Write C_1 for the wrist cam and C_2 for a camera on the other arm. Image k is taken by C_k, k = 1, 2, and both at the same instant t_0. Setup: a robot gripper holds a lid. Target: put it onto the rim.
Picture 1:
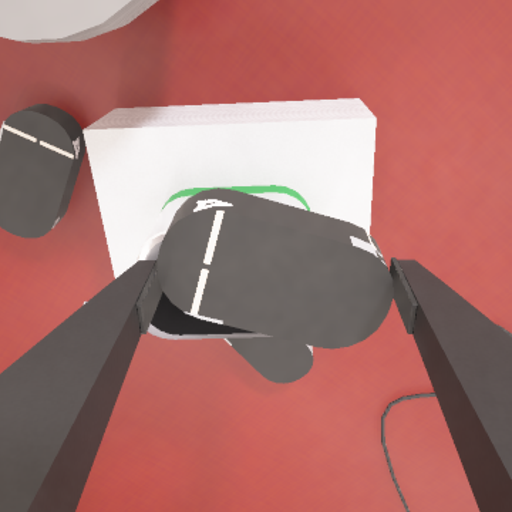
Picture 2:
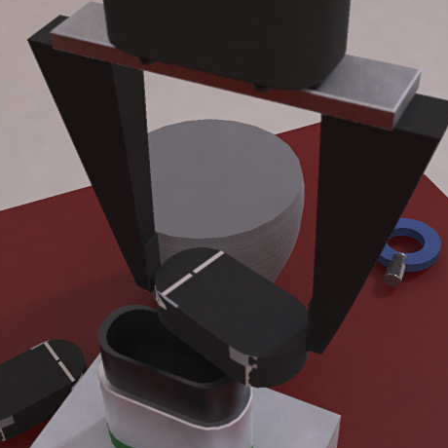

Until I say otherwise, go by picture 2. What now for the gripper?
Turn the lid 19 deg counterclockwise, as seen from its tail end. Move the lid 22.2 mm left and 5.0 mm to the near side. Then slide it straight on.

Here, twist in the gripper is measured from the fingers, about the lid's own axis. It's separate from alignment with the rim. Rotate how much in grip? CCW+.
+17°

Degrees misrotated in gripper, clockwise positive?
+17°

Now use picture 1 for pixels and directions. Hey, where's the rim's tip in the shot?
(222, 302)

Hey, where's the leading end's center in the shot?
(276, 256)

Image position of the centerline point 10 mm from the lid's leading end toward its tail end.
(276, 272)

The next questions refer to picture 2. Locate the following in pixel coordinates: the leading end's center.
(230, 329)

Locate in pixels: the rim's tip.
(169, 344)

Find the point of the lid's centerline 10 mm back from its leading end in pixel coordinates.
(230, 310)

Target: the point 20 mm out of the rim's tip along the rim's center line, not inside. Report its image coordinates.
(165, 306)

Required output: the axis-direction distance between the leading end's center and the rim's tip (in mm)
0.3

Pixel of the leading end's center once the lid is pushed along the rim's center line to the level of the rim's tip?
(230, 330)

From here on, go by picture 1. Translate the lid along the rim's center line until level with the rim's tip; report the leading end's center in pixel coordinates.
(276, 255)
